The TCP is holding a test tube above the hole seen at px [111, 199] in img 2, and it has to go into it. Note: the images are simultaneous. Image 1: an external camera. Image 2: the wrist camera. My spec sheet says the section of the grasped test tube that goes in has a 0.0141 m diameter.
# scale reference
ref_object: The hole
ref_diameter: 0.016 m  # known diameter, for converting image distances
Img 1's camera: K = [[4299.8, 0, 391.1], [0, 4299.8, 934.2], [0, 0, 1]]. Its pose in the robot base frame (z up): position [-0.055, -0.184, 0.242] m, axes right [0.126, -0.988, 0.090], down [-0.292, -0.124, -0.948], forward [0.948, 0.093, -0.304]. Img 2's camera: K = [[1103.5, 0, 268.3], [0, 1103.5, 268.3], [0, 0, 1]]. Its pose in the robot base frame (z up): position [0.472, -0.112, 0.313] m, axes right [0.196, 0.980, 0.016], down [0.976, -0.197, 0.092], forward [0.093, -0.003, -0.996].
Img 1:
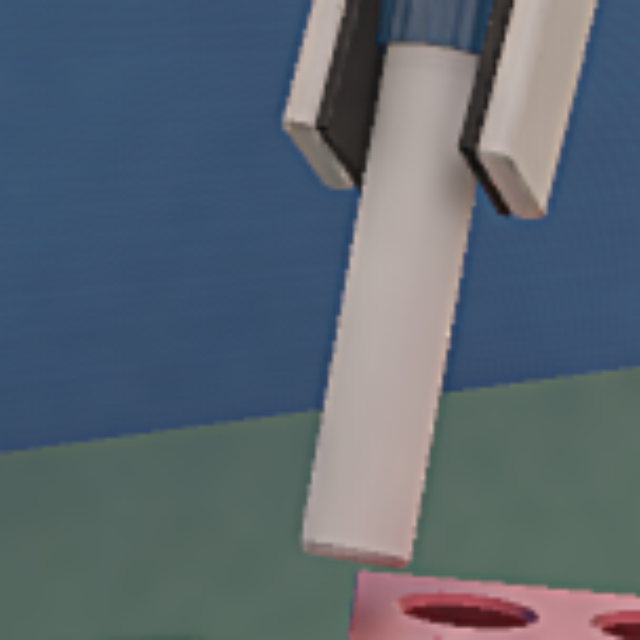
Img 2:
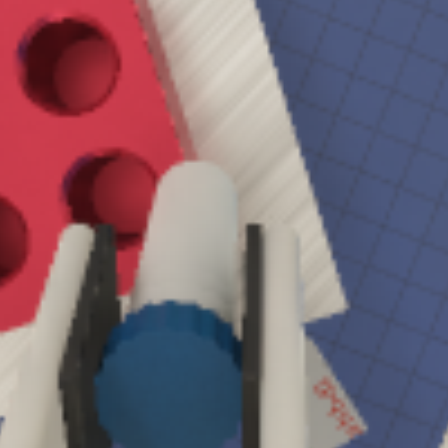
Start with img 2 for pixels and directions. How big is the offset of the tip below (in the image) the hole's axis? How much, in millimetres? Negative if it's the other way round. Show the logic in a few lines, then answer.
Tip at (196, 197), hole at (111, 199)
Gap along the axis ≈ 4.3 mm
Pushed straight in, it lands at (198, 196)
Its miss has a component of 2.7 px toward the top of the picture
Scale that way ≈ 5.63 px/mm
Offset = 2.7 / 5.63 = 0.5 mm
Answer: -0.5
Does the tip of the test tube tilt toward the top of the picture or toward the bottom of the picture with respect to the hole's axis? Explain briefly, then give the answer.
Tip at (196, 197)
50 mm back along its center line: (181, 317)
If it were straight, that would be at (177, 208)
The difference has a component of 110.1 px toward the bottom of the picture
At about 7.63 px/mm, that's 110.1 / 7.63 = 14.4 mm
Its rear end leans asin(14.4 / 50) = 17° that way, so its tip points toward the top of the picture
Answer: up
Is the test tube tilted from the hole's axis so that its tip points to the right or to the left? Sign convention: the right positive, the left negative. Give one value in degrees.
0
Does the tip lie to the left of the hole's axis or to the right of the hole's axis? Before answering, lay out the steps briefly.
Tip at (196, 197), hole at (111, 199)
Gap along the axis ≈ 4.3 mm
Pushed straight in, it lands at (198, 196)
Its miss has a component of 86.6 px to the right
Scale that way ≈ 5.63 px/mm
Offset = 86.6 / 5.63 = 15.4 mm
Answer: right
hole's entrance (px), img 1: (466, 610)
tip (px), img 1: (353, 559)
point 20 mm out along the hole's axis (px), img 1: (482, 455)
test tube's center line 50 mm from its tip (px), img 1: (422, 169)
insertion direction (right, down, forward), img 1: [-0.09, 0.95, 0.30]
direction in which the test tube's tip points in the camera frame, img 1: [-0.17, 0.98, 0.03]
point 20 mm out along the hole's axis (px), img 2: (95, 203)
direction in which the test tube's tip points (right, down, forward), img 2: [-0.02, -0.38, 0.93]
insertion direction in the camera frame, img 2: [-0.02, -0.09, 1.00]
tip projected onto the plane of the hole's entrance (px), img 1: (350, 592)
